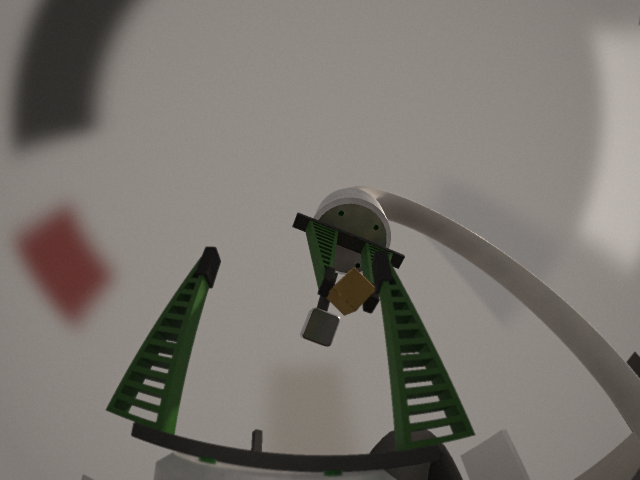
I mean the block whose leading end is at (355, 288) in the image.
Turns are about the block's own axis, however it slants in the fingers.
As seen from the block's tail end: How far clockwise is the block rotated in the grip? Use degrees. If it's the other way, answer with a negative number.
-25

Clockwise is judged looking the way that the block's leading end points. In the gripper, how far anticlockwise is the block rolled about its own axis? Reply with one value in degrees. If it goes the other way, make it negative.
+25

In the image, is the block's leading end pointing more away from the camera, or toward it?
toward

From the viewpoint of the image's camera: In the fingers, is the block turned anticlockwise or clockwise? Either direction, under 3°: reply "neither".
clockwise
